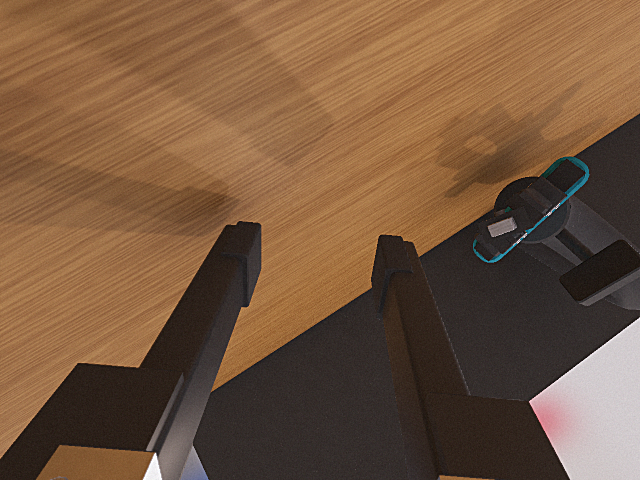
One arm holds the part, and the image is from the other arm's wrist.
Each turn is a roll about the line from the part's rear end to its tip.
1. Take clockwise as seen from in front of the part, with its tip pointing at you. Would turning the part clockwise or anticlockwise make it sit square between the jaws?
Anticlockwise
